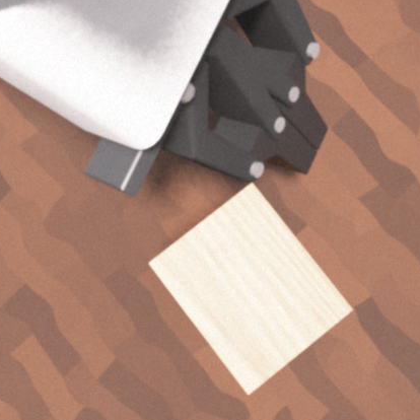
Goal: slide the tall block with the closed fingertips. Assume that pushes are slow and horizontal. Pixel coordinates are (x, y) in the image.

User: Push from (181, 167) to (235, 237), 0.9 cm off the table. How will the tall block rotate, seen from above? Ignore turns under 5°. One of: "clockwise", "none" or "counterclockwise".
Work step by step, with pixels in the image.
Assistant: In the image, it goes mostly down.
The center of mass is at (231, 275). Projected to the push's height, it's at (222, 269).
The push's line passes right of the center of mass.
Pushing down, right of the center of mass, turns it clockwise.
Answer: clockwise
